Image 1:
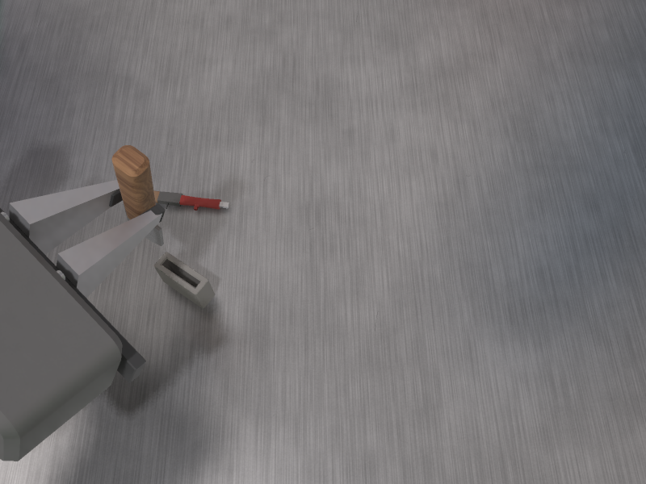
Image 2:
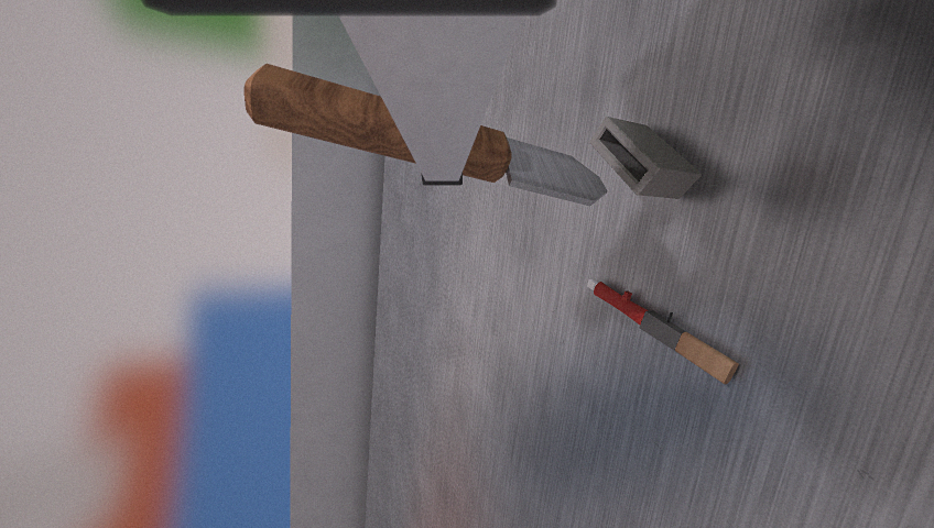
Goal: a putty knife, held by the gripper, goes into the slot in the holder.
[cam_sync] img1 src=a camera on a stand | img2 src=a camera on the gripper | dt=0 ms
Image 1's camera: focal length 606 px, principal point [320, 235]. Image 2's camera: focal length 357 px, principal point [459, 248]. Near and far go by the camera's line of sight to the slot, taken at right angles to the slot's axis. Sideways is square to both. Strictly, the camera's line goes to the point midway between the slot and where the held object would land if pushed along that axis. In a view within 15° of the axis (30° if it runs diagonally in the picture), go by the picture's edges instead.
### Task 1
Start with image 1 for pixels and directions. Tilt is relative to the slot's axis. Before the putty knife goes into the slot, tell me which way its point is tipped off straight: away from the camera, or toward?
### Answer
Away
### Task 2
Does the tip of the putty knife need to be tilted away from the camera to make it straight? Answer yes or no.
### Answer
no
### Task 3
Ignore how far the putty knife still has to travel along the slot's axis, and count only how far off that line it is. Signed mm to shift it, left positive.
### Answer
-6.7 mm
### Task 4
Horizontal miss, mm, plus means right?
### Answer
-6.7 mm
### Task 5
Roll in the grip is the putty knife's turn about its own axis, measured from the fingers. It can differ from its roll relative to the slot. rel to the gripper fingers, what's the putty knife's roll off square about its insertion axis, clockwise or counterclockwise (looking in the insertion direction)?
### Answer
counterclockwise
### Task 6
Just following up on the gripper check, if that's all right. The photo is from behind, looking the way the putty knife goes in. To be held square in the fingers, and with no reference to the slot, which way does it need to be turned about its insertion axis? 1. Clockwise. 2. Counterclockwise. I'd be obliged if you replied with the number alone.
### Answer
1
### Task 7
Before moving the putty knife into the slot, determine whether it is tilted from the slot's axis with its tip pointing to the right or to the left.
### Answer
Left
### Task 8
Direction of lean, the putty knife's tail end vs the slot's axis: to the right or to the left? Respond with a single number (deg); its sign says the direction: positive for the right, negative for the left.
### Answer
6
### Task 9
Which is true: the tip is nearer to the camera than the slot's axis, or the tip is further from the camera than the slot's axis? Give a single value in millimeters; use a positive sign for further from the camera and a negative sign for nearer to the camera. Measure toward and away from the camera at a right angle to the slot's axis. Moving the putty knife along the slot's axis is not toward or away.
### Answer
18.6
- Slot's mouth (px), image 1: [180, 272]
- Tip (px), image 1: [146, 237]
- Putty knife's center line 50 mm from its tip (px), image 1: [139, 203]
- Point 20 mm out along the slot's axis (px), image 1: [172, 257]
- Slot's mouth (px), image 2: [620, 153]
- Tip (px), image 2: [602, 185]
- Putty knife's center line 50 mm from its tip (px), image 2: [447, 143]
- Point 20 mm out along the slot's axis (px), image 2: [578, 146]
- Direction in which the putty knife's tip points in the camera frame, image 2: [0.95, 0.18, 0.25]
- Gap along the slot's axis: 22.2 mm
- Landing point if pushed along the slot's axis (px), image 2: [651, 190]
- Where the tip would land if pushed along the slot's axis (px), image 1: [157, 254]
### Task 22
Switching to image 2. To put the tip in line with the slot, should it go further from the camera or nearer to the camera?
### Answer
Further
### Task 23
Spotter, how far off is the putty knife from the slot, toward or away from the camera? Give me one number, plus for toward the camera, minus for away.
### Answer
+16.5 mm
